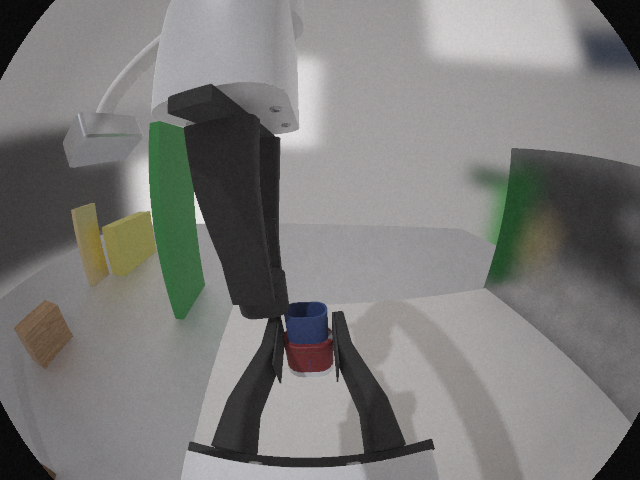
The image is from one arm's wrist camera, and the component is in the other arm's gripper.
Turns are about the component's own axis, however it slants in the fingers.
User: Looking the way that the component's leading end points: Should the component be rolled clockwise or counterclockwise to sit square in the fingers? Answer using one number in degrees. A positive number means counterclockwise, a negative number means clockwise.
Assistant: -9
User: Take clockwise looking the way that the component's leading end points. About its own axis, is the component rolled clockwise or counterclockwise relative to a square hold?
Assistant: Counterclockwise
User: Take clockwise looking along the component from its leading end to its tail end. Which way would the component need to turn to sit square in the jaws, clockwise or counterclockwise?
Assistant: Counterclockwise
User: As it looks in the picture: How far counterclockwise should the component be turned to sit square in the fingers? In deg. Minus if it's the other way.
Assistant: -9
